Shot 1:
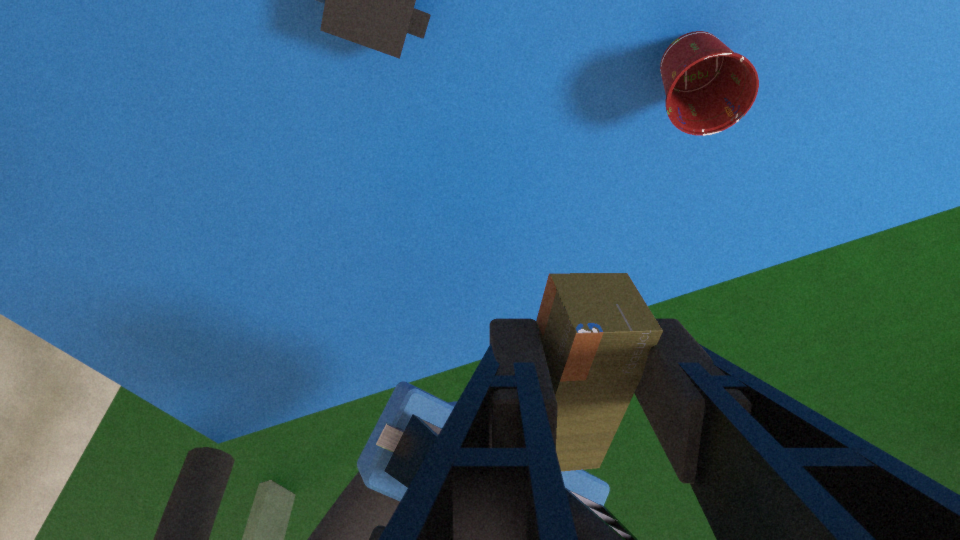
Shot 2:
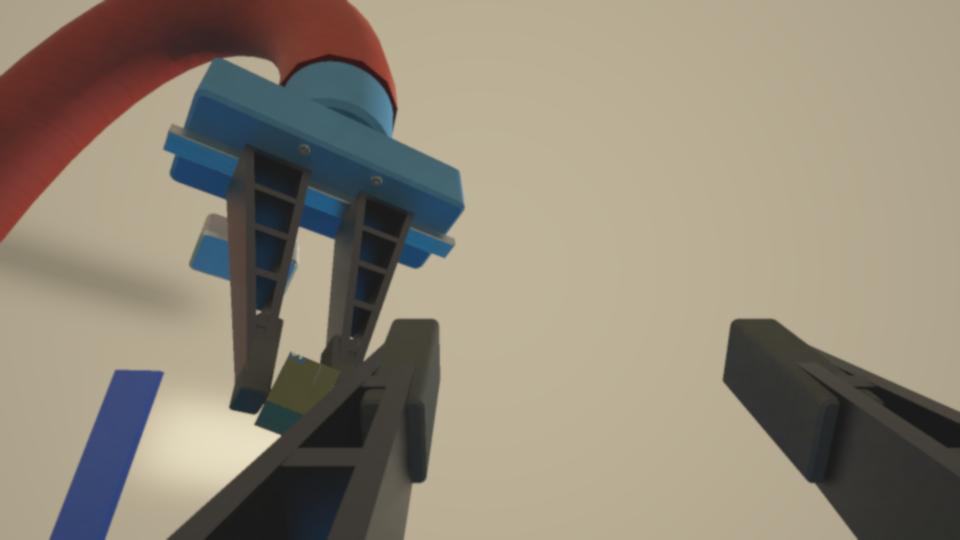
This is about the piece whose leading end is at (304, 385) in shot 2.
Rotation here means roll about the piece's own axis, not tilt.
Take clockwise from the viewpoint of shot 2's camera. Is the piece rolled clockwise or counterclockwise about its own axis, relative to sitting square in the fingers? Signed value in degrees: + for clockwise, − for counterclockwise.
+11
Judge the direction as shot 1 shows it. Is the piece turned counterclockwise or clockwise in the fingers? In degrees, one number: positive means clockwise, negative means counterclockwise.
-11
